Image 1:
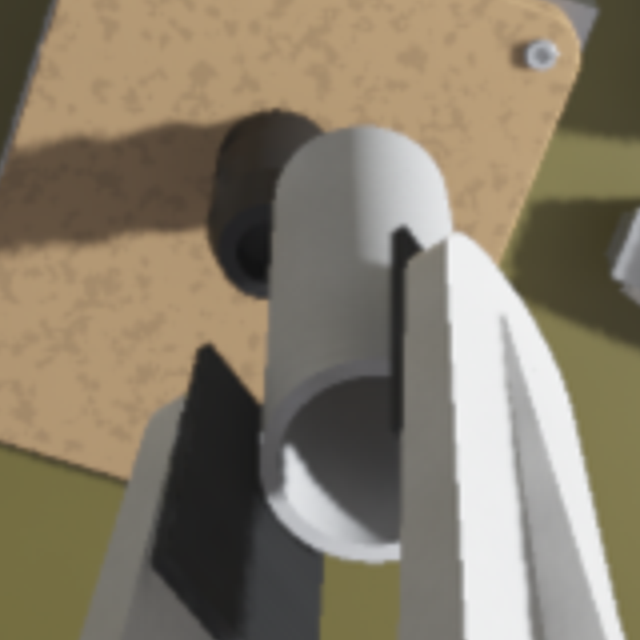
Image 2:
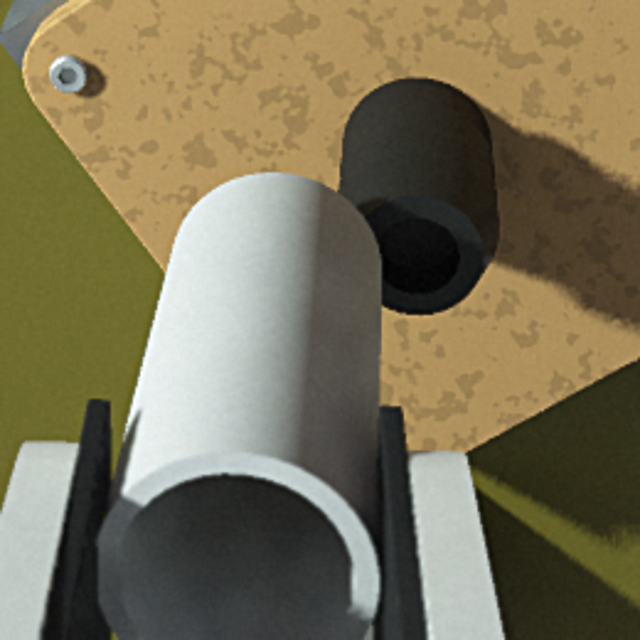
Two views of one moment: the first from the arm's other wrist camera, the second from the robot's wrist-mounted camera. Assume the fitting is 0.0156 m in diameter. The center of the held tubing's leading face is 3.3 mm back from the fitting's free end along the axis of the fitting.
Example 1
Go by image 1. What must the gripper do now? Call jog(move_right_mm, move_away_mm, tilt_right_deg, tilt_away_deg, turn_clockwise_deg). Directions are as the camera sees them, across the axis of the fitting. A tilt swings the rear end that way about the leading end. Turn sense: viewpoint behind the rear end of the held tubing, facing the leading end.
jog(-10.1, 7.6, 0, -1, 0)
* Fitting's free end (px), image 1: (269, 252)
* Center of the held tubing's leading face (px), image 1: (360, 204)
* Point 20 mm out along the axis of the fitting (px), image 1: (263, 341)
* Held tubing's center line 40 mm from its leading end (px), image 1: (373, 411)
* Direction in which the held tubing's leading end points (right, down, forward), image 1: [0.00, -0.27, 0.96]
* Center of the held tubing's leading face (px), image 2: (276, 268)
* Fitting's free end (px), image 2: (417, 256)
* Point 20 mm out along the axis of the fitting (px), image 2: (417, 367)
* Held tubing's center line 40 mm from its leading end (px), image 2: (243, 518)
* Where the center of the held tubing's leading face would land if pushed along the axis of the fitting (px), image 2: (278, 252)
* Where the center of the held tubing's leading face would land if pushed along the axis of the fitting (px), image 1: (359, 192)
